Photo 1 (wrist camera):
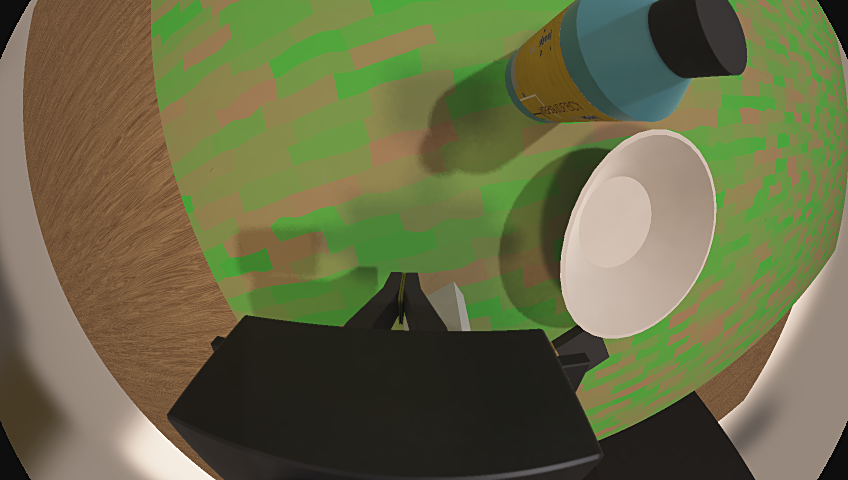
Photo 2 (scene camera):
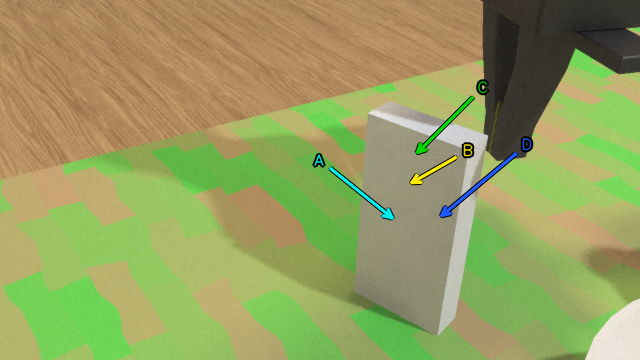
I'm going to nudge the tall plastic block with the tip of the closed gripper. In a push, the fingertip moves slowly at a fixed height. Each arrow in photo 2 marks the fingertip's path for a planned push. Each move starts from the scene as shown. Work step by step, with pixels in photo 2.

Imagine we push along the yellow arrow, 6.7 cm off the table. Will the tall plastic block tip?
Center of mass: (414, 221)
Path: (455, 157) to (411, 182)
The push is 6.7 cm up, and the edge of the base is 0.8 cm past the center of mass.
Tipping takes table friction over about 0.1, and most tables have more.
Answer: Yes

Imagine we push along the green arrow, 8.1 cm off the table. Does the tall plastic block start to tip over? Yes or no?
Center of mass: (414, 221)
Path: (472, 97) to (417, 152)
The push is 8.1 cm up, and the edge of the base is 0.9 cm past the center of mass.
Tipping takes table friction over about 0.1, and most tables have more.
Answer: Yes
